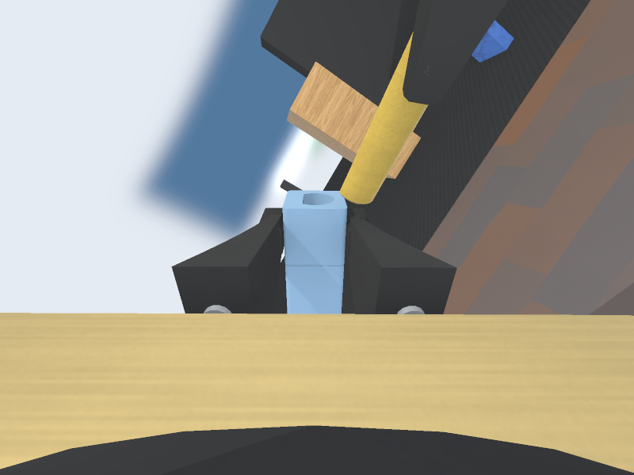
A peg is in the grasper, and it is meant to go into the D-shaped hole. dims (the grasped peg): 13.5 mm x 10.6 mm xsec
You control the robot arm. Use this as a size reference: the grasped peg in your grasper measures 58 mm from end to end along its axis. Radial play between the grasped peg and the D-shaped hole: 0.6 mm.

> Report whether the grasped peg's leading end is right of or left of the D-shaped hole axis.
right
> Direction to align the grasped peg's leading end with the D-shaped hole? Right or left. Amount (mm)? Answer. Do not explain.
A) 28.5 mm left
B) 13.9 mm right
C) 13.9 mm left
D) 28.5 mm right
C
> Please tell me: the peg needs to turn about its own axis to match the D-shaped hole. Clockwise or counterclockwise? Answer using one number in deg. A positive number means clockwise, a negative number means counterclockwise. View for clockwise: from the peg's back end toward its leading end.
-24
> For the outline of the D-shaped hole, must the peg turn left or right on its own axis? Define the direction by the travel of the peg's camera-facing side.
right
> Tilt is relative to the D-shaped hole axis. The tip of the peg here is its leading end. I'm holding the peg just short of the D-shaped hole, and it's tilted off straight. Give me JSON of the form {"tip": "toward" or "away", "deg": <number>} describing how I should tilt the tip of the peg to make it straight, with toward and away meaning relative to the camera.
{"tip": "toward", "deg": 19}
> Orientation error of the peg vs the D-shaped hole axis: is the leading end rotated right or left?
left
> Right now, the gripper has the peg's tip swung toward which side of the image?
Left
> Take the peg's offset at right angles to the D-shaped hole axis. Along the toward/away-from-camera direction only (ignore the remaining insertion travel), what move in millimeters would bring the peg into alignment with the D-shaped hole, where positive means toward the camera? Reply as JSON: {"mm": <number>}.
{"mm": -6.7}
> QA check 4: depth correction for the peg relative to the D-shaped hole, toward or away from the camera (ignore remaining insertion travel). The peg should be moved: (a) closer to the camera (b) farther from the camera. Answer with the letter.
b
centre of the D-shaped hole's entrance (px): (314, 198)
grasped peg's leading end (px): (354, 192)
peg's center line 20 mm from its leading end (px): (380, 140)
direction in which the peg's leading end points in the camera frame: [-0.30, 0.68, 0.67]
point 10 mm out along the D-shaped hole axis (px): (315, 172)
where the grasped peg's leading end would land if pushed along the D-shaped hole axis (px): (353, 205)
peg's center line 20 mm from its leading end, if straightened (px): (358, 130)
